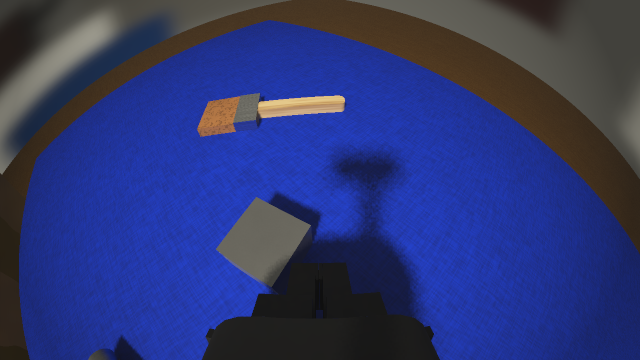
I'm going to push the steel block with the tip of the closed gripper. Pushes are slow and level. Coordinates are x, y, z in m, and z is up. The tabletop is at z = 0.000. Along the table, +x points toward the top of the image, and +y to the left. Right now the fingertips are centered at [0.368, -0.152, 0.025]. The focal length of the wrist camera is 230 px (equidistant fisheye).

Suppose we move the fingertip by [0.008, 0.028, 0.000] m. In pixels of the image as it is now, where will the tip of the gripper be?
[272, 265]

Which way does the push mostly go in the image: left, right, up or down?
left

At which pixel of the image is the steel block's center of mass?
[267, 247]

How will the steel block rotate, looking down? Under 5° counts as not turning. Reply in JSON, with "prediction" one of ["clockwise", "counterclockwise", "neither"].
{"prediction": "clockwise"}

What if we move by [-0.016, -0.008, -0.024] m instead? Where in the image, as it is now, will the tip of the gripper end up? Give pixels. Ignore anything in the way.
[330, 308]

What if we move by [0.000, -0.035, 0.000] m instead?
[376, 276]

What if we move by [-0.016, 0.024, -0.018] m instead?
[282, 305]

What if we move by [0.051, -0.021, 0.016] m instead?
[352, 192]
